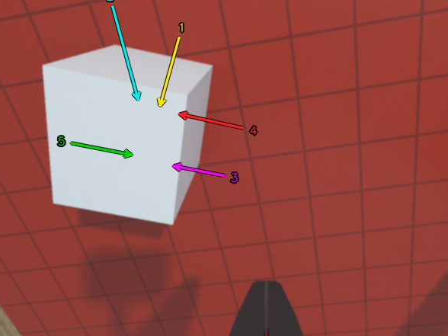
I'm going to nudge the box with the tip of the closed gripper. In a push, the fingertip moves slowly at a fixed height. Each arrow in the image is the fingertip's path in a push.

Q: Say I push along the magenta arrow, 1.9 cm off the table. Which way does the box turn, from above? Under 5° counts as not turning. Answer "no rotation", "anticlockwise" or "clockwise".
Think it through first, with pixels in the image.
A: The push goes from [223, 175] to [173, 166].
In the image, it goes mostly left.
The center of mass is at [141, 127]. Projected to the push's height, it's at [153, 115].
The push's line passes below the center of mass.
Pushing left, below the center of mass, turns it clockwise.
Answer: clockwise
